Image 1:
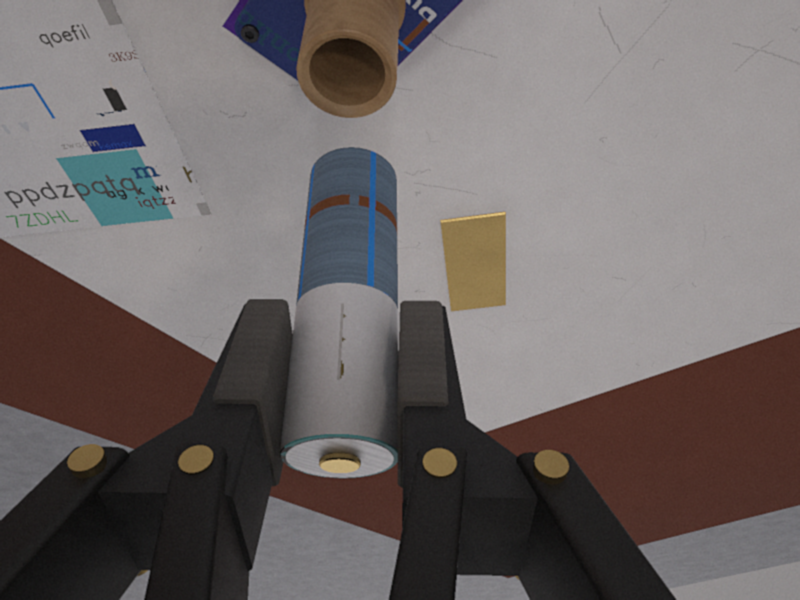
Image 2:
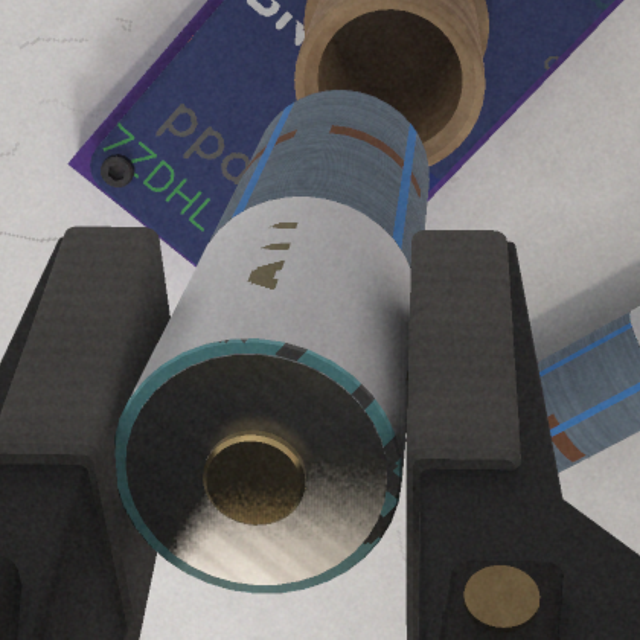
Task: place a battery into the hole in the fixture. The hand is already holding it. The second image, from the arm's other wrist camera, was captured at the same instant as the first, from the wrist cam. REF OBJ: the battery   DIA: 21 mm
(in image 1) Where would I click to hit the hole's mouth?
(346, 77)
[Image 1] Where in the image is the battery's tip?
(353, 179)
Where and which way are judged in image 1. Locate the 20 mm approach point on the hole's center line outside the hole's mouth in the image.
(341, 122)
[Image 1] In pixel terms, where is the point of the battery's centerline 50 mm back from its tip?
(344, 360)
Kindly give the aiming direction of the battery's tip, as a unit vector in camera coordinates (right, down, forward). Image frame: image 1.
[-0.01, -0.82, 0.58]
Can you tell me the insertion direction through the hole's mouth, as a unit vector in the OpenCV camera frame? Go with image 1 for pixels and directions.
[0.02, -0.81, 0.59]
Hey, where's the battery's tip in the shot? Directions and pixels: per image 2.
(342, 174)
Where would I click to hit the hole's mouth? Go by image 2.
(389, 84)
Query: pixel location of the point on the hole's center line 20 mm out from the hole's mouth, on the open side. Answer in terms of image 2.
(385, 123)
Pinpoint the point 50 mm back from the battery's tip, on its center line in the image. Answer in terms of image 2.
(290, 353)
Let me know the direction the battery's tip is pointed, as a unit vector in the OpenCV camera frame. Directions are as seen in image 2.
[0.04, -0.34, 0.94]
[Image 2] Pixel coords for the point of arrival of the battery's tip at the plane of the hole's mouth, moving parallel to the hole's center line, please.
(359, 84)
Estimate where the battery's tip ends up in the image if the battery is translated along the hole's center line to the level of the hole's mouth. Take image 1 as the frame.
(362, 77)
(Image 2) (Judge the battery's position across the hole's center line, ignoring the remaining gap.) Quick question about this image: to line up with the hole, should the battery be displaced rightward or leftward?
It should be displaced rightward.
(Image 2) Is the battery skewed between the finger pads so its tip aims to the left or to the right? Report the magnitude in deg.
right, 1 degree
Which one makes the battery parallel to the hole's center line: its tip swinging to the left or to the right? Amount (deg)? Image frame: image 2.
left, 2 degrees
